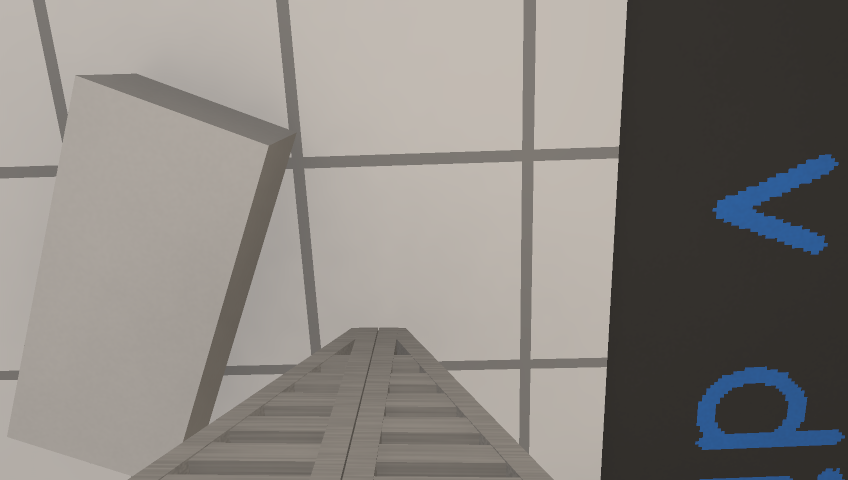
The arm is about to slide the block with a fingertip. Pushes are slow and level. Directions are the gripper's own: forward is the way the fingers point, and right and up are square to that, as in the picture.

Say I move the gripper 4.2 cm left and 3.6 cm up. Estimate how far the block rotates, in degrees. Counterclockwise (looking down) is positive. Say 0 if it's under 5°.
46

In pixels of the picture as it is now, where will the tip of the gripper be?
[106, 158]

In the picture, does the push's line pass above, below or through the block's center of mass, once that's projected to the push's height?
Above it

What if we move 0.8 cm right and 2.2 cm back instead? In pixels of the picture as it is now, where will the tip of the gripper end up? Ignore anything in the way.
[420, 443]
